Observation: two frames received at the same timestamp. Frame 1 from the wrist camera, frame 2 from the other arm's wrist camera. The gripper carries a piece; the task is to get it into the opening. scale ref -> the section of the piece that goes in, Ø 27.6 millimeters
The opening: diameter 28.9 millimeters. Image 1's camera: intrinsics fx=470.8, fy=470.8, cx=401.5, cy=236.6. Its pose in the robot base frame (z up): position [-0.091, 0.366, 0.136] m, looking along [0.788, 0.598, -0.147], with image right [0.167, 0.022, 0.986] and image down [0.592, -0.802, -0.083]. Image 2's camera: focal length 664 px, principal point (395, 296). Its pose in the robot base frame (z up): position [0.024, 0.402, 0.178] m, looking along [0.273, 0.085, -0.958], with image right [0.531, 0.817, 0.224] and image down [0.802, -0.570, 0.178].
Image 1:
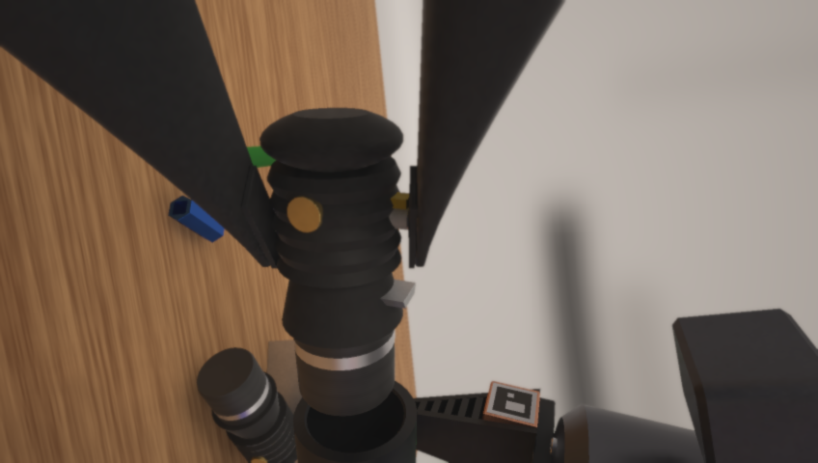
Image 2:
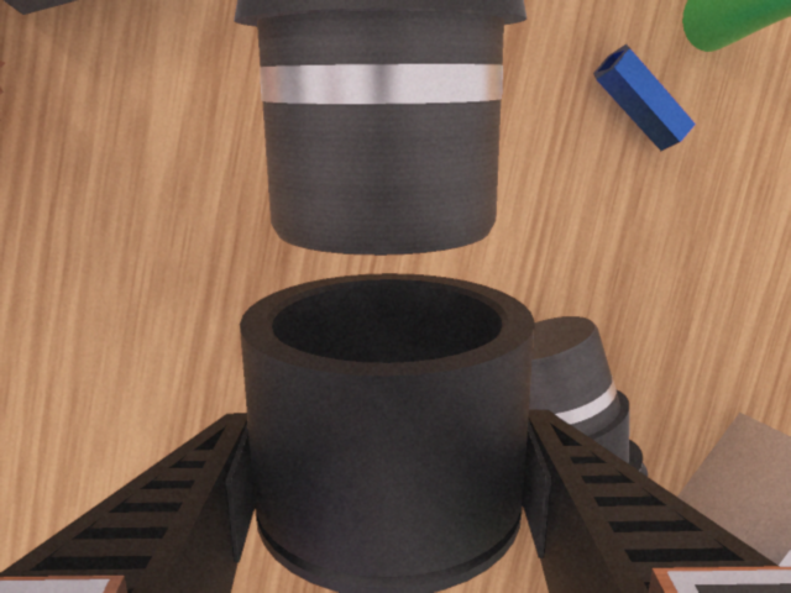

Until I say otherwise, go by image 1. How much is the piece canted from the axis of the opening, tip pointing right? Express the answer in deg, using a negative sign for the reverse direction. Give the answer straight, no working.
0
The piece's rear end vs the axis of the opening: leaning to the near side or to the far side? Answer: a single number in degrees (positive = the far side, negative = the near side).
0
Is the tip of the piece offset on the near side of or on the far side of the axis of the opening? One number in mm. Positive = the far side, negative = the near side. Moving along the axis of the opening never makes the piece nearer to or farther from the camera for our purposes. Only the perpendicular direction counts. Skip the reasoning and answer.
1
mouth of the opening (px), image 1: (355, 412)
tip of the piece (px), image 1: (347, 382)
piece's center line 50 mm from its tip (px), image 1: (338, 221)
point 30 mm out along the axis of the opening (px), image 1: (351, 326)
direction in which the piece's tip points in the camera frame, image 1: [0.00, 0.92, 0.39]
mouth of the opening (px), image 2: (387, 314)
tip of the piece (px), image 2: (383, 228)
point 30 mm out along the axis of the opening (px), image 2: (385, 62)
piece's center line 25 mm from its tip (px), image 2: (380, 10)
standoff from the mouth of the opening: 11 mm
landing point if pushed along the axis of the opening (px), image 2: (384, 308)
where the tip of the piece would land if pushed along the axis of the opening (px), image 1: (349, 411)
